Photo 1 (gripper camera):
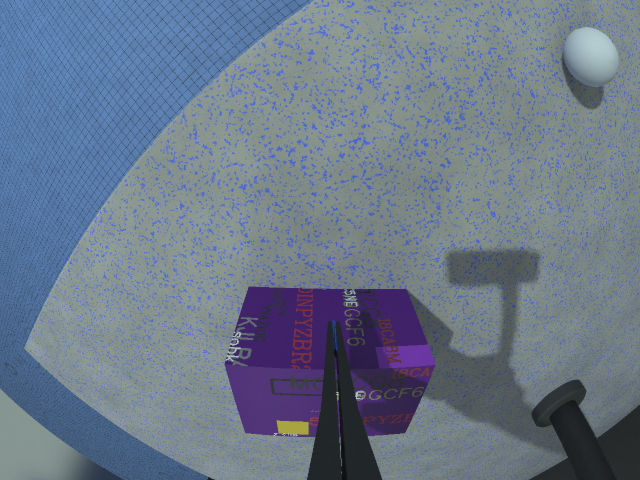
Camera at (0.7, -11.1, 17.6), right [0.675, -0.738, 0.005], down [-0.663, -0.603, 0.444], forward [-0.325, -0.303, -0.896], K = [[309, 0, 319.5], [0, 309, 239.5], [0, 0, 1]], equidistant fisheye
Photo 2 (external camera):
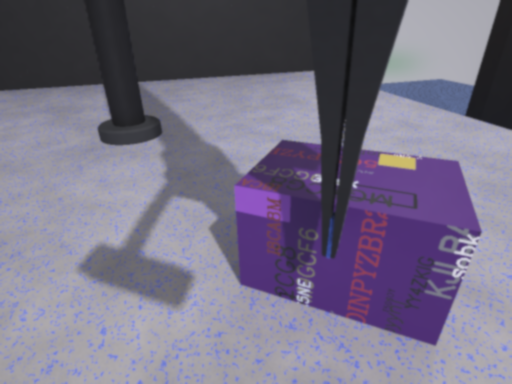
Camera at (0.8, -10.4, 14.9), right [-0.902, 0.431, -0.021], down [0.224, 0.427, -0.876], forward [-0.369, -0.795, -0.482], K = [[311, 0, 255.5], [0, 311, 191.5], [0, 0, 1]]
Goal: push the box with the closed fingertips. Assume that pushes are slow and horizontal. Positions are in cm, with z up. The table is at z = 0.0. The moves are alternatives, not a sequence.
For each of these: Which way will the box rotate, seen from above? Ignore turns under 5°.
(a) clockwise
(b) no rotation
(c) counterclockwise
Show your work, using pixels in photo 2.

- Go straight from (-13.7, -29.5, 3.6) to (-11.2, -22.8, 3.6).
Center of mass: (345, 224)
Path: (316, 174) to (345, 223)
Looking along the push, its line passes 0.1 cm left of the center of mass.
That leaves almost no lever to turn it.
Answer: b

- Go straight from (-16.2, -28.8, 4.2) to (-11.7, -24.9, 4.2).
Center of mass: (345, 224)
Path: (347, 165) to (333, 198)
Looking along the push, its line passes 1.2 cm right of the center of mass.
Pushing on the right turns it counterclockwise.
Answer: c

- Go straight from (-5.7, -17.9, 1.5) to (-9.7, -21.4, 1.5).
Center of mass: (345, 224)
Path: (316, 342) to (337, 270)
The line of the push goes through the center of mass.
That leaves almost no lever to turn it.
Answer: b
